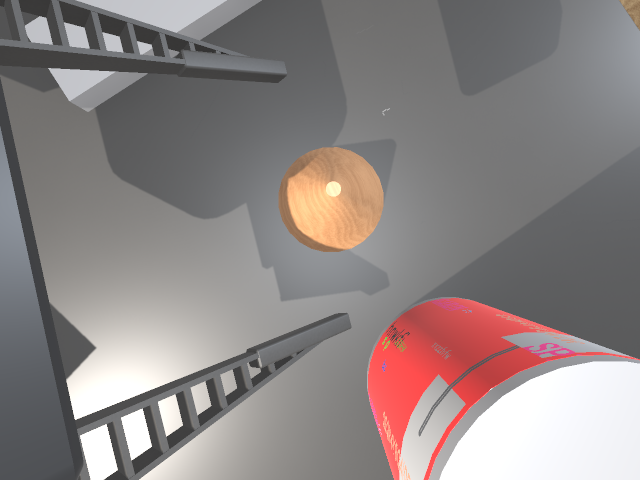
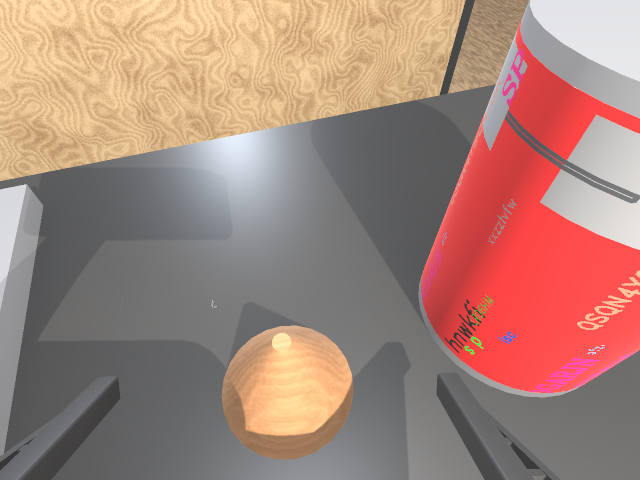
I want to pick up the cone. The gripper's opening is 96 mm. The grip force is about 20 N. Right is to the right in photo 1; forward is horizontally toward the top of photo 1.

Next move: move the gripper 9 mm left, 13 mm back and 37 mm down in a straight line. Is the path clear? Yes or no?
No
